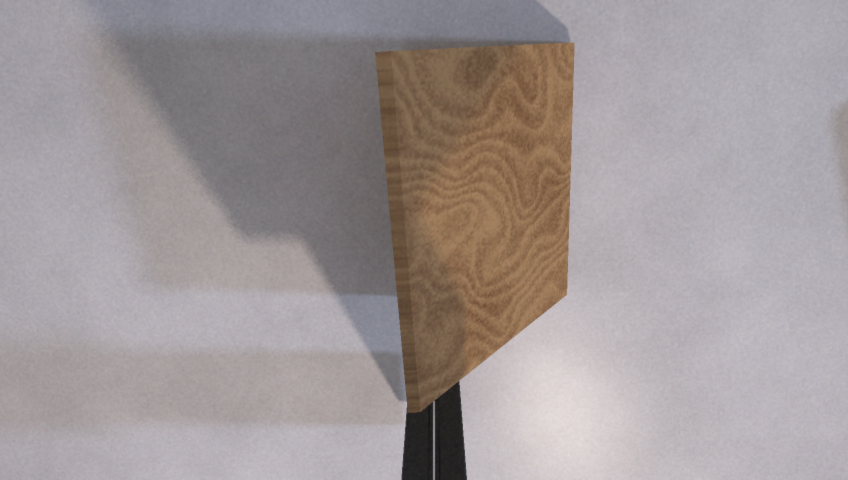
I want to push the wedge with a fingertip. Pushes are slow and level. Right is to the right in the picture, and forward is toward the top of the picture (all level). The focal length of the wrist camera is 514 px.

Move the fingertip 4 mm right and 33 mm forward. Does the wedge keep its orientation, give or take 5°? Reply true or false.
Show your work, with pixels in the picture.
The push goes from (434, 412) to (452, 286).
In the picture, it goes mostly up.
The center of mass is at (468, 199). Projected to the push's height, it's at (466, 191).
The push's line passes through the center of mass.
Pushing up, through the center of mass, slides it with almost no turn.
Answer: true
